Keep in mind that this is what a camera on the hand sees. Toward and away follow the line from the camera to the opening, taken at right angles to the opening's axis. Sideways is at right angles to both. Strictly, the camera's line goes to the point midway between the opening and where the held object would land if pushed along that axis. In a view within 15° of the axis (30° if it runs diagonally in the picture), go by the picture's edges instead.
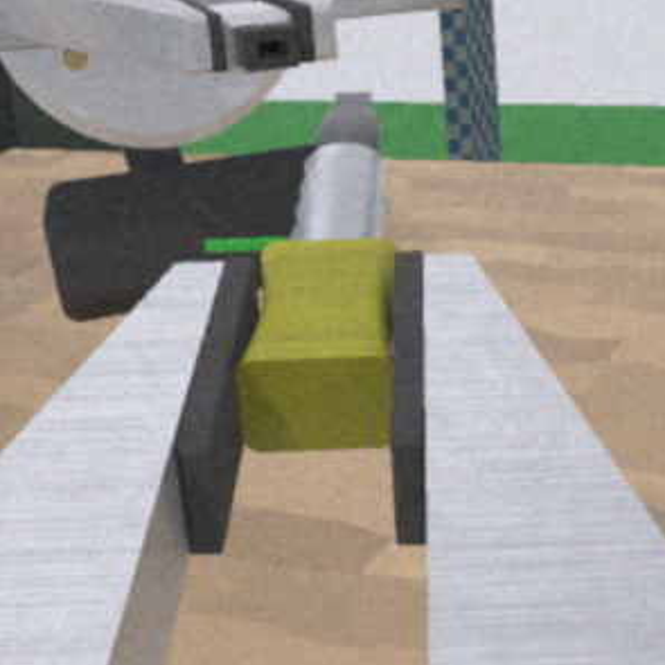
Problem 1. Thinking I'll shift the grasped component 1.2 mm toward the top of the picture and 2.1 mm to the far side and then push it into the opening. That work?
Not yet. Tilt the grasped component's rear end 17° toward the top of the picture and 13° to the far side, pivoting on its tip. Then make that move, and push it straight in.
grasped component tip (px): (353, 98)
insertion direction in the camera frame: [-0.39, -0.30, 0.87]
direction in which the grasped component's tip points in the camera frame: [-0.05, -0.47, 0.88]
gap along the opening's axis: 46.9 mm
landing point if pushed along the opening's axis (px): (256, 50)
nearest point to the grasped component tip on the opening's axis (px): (373, 96)
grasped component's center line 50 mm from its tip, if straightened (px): (530, 186)
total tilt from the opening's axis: 21°
